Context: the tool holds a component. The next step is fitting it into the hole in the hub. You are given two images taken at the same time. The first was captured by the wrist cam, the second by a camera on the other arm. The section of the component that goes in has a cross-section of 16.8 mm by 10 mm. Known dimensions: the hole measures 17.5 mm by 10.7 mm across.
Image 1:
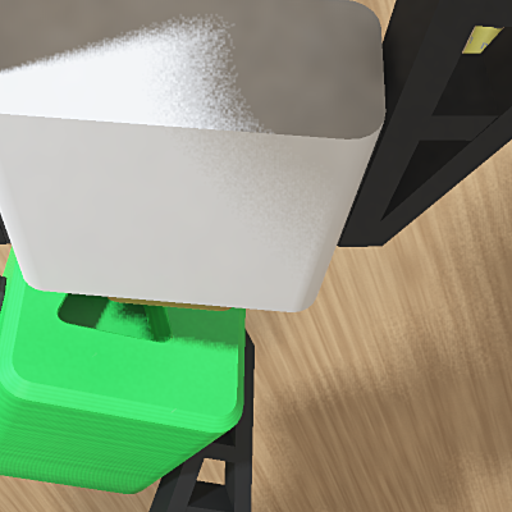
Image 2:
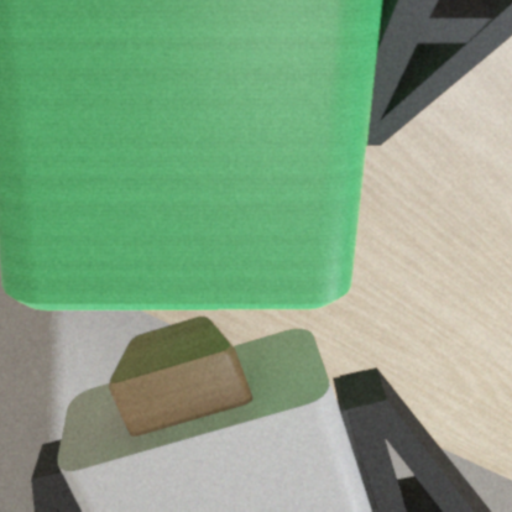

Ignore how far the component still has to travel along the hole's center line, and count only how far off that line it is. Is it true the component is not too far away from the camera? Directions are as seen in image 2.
Yes
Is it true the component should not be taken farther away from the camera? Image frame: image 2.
No
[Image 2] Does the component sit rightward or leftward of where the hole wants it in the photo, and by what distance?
Leftward, 3.8 mm
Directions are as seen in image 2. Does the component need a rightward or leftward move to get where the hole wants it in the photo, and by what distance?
Rightward, 3.8 mm
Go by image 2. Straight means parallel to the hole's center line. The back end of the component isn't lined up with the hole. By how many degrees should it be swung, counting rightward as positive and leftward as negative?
-18.8°
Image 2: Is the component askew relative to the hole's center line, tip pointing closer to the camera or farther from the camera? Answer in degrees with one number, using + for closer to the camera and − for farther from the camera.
-0.9
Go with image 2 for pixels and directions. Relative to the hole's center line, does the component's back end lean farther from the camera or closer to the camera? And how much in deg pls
closer, 0.9 deg
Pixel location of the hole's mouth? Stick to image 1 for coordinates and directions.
(118, 300)
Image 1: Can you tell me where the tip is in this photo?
(172, 275)
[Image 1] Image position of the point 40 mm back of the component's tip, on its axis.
(173, 62)
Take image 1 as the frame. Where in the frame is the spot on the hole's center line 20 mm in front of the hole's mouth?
(160, 235)
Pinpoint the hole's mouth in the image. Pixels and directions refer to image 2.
(198, 242)
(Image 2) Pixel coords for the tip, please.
(168, 345)
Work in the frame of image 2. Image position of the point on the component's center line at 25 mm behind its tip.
(226, 487)
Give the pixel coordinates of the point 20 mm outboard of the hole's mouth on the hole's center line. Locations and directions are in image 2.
(197, 374)
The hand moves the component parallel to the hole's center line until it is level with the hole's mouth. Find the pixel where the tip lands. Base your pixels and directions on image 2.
(168, 249)
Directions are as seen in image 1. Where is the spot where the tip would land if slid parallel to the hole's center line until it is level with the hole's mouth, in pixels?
(141, 316)
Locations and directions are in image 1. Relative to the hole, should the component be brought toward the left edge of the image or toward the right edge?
It should be brought toward the left edge.
